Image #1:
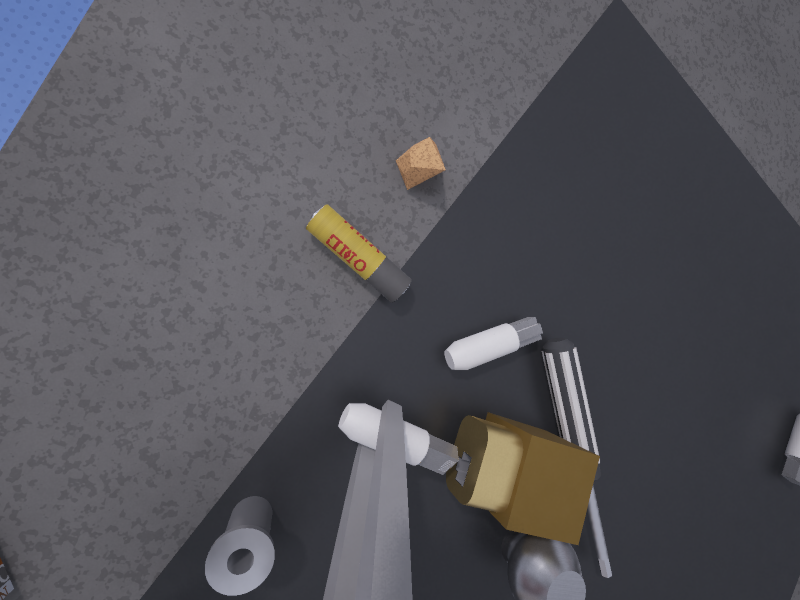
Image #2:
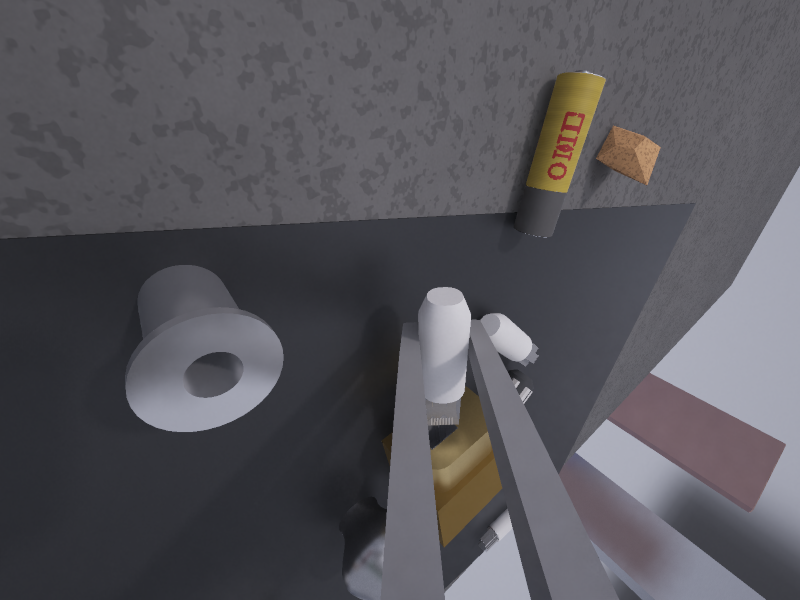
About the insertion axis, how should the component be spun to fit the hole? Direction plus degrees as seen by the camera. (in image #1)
CCW 36°

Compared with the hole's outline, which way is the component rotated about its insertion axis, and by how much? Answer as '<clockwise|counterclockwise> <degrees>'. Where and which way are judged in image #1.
clockwise 36

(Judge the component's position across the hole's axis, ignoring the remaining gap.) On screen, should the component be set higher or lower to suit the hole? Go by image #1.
lower

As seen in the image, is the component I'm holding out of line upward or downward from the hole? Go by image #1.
upward

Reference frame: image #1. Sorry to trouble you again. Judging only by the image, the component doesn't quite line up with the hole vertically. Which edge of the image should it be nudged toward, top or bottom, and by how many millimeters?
Bottom, 1.7 mm

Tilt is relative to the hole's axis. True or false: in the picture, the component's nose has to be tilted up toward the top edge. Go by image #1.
True

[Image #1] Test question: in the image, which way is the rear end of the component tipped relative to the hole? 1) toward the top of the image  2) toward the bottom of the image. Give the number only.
1

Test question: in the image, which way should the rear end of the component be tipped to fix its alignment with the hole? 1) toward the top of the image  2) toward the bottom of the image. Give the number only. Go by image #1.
2
